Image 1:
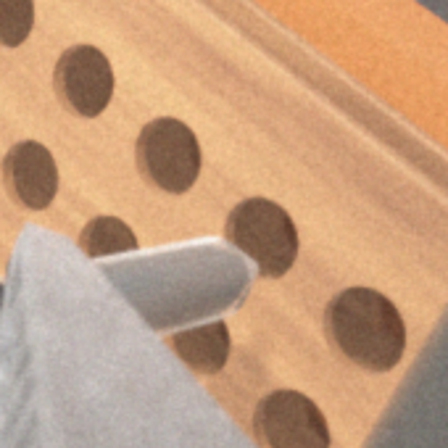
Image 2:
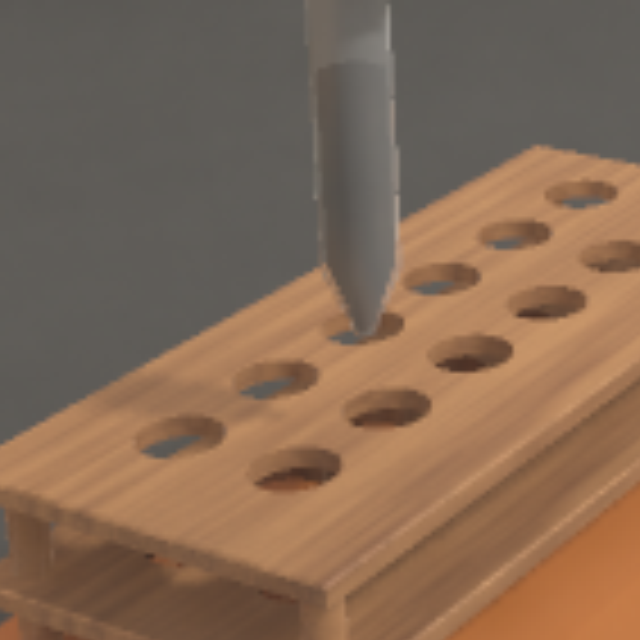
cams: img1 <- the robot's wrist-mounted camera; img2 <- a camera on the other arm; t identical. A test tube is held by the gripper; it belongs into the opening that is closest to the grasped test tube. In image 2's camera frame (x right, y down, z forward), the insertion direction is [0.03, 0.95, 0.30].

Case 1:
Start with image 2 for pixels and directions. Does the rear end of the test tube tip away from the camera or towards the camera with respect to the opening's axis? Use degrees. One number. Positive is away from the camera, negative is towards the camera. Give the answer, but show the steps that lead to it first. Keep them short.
Leading end at [364, 333]
30 mm back along its center line: [352, 95]
If it were straight, that would be at [346, 95]
The difference has a component of 0.8 px towards the camera
At about 2.82 px/mm, that's 0.8 / 2.82 = 0.3 mm
Its rear end leans asin(0.3 / 30) = 1° that way, so its leading end points away from the camera
So: -1
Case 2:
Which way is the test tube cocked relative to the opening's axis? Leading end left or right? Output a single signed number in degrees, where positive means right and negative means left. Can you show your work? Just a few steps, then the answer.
Leading end at [364, 333]
30 mm back along its center line: [352, 95]
If it were straight, that would be at [346, 95]
The difference has a component of 5.1 px right
At about 8.77 px/mm, that's 5.1 / 8.77 = 0.6 mm
Its rear end leans asin(0.6 / 30) = 1° that way, so its leading end points left
So: -1
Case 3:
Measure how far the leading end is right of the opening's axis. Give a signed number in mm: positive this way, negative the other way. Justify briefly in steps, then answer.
Leading end at [364, 333], opening at [386, 408]
Gap along the axis ≈ 12.9 mm
Pushed straight in, it lands at [372, 430]
Its miss has a component of 16.3 px left
Scale that way ≈ 8.31 px/mm
Offset = 16.3 / 8.31 = 2.0 mm
So: -2.0
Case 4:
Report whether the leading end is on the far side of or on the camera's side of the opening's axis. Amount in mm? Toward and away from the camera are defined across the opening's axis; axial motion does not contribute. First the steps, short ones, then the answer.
Image 2: leading end at [364, 333], opening at [386, 408]
Image 1: leading end at [250, 268], opening at [260, 239]
Let g be the gap along the axis, d the offset away from image 2's camera, and s the offset to the right in image 2
s ≈ -2.0 mm
In image 2 it looks 9.0 mm out along the axis: 0.9 g + 0.44 d = 9.0
In image 1 it looks 2.1 mm out along the axis: 0.51 g + 0.84 d - 0.19 s = 2.1
Solving: g = 12.8 mm, d = -5.7 mm
So: 5.7 mm to the camera's side
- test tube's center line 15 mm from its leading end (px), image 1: [184, 284]
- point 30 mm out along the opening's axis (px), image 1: [129, 271]
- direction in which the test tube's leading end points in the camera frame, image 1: [0.64, 0.01, 0.77]
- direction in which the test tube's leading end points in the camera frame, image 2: [0.00, 0.95, 0.31]
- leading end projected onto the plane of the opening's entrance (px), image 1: [300, 255]
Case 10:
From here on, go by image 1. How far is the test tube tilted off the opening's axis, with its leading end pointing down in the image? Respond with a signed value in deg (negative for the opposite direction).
1
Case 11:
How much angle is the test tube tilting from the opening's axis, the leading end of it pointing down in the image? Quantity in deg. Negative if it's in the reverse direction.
1
